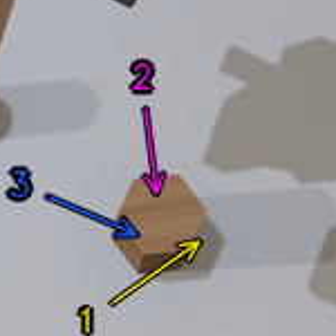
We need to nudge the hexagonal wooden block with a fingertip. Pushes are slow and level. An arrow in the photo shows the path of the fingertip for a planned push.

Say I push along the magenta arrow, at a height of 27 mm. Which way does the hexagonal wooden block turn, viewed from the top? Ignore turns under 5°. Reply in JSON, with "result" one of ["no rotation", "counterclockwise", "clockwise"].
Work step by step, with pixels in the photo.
The push goes from (145, 108) to (156, 192).
In the photo, it goes mostly down.
The center of mass is at (157, 225). Projected to the push's height, it's at (159, 219).
The push's line passes through the center of mass.
Pushing down, through the center of mass, slides it with almost no turn.
Answer: {"result": "no rotation"}
